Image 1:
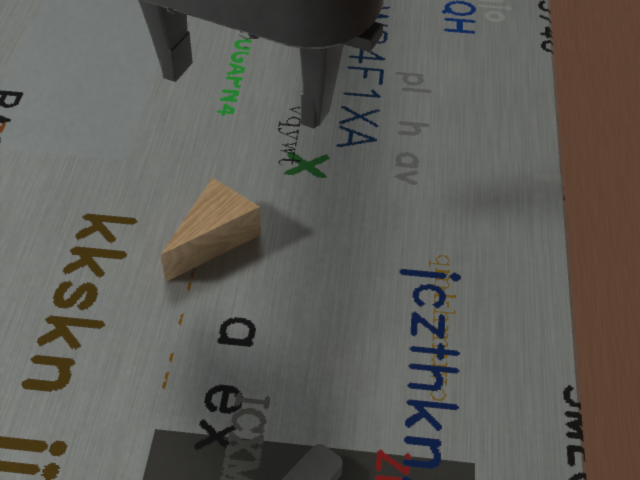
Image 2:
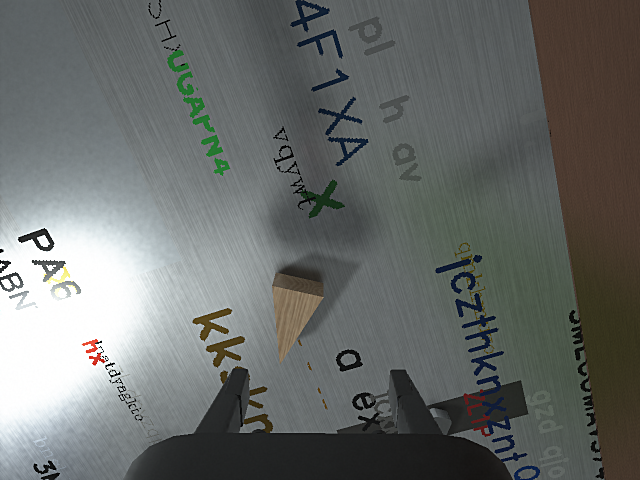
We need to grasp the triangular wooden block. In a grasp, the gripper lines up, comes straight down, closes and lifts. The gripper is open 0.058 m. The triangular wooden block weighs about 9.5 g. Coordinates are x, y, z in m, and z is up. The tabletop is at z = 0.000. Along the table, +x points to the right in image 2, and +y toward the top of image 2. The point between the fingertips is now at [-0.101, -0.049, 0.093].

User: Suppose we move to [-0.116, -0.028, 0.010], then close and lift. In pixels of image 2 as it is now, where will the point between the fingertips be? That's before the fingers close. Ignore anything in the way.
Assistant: [295, 263]

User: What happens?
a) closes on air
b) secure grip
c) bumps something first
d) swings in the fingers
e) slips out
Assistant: a
